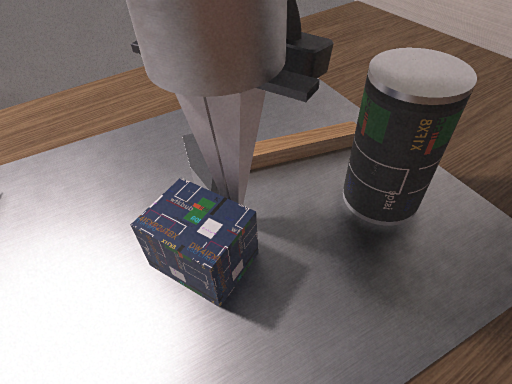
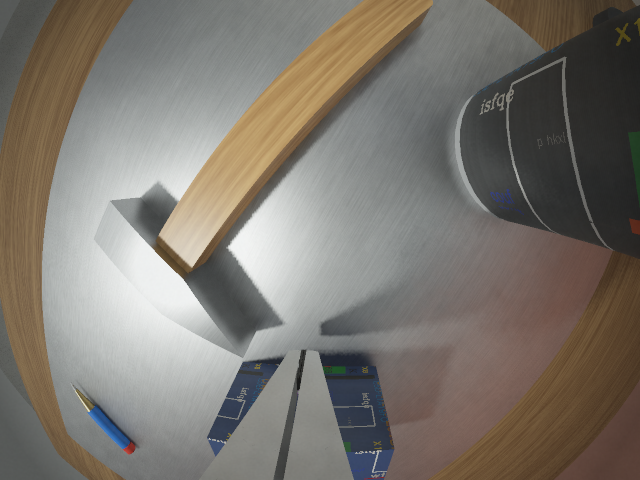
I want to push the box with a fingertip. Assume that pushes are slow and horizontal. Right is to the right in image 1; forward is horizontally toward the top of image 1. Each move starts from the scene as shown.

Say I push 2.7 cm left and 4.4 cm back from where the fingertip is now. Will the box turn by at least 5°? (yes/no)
no

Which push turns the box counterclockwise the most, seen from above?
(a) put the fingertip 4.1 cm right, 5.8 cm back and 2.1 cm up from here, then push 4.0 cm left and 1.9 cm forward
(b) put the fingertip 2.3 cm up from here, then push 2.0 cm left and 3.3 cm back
(a)

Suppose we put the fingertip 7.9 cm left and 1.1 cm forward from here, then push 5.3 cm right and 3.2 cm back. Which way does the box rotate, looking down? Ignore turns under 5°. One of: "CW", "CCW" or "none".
CW

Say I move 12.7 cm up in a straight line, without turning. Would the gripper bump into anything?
No.

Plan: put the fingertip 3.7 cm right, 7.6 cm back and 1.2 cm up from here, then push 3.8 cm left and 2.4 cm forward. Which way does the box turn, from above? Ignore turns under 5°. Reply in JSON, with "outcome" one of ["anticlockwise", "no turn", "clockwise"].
{"outcome": "no turn"}

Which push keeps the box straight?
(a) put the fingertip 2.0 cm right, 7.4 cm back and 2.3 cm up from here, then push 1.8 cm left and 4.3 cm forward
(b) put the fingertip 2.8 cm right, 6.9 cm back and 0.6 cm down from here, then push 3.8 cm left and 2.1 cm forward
(b)
